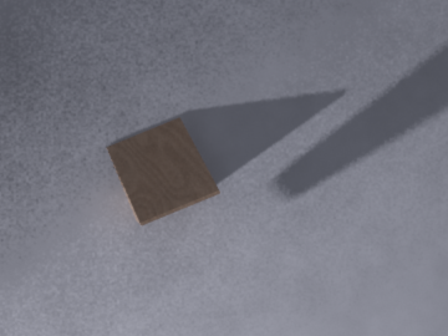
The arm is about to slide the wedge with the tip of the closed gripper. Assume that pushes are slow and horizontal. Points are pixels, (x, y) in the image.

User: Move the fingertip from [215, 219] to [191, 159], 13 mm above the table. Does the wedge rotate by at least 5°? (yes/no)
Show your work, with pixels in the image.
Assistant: In the image, it goes mostly up.
The center of mass is at [164, 180].
The push's line passes right of the center of mass.
Pushing up, right of the center of mass, turns it counterclockwise.
Answer: yes
